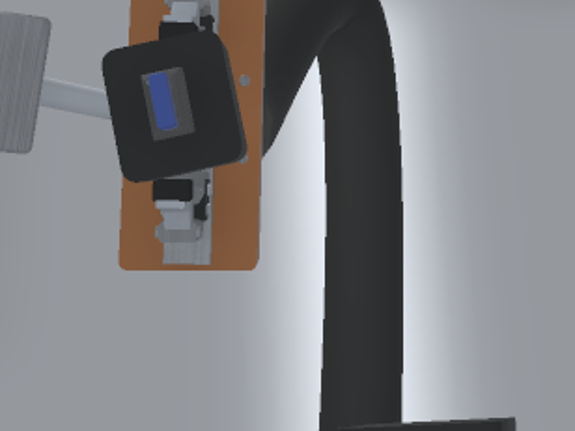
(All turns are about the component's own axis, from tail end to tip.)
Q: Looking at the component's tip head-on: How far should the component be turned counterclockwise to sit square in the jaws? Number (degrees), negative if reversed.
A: -13

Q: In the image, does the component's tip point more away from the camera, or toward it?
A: Toward

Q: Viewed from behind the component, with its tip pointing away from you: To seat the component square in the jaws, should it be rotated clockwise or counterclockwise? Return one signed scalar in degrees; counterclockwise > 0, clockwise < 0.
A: 13

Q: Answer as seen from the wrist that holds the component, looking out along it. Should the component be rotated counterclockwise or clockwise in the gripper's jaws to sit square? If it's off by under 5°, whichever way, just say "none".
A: Counterclockwise
